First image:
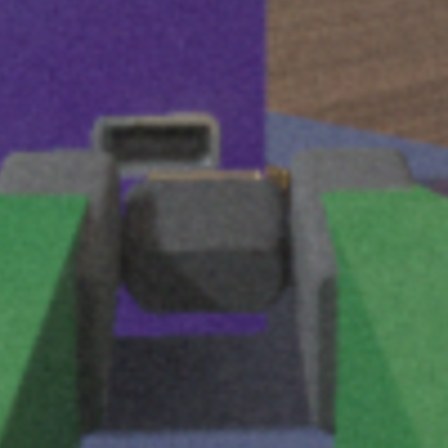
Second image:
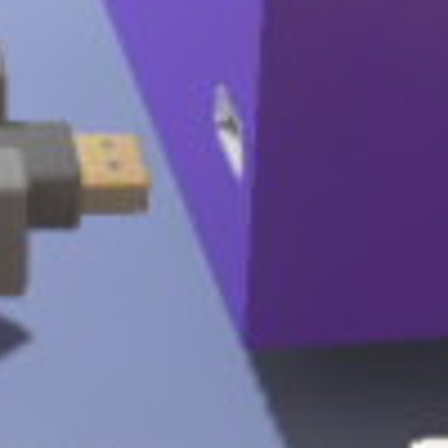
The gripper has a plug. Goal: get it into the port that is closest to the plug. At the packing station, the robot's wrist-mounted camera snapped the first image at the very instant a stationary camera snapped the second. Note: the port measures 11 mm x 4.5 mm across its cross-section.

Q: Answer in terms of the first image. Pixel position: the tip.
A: (205, 192)

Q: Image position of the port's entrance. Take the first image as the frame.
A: (156, 145)

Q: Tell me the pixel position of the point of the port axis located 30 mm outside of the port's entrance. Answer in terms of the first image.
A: (164, 242)

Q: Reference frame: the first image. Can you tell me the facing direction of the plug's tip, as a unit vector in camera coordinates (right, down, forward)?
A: [0.00, -0.22, 0.98]

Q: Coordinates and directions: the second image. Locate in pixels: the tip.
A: (141, 173)

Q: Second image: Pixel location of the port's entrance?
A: (229, 132)

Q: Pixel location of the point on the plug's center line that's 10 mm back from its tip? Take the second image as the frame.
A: (45, 175)

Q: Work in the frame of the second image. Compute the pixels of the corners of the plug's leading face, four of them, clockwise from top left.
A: (135, 130), (150, 179), (147, 216), (133, 166)

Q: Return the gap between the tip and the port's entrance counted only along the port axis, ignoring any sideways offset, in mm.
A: 10.0 mm

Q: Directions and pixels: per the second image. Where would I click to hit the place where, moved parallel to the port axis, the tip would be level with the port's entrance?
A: (237, 167)

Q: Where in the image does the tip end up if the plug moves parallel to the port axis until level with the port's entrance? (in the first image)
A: (200, 162)

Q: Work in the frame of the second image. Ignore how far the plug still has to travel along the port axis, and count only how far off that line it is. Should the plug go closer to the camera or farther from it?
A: Farther

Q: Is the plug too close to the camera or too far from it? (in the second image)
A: Too close

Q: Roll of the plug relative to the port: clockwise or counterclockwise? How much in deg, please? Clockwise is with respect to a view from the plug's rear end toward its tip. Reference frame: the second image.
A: 0°

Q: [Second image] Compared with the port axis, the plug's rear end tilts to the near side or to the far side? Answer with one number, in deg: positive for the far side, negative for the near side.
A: 2
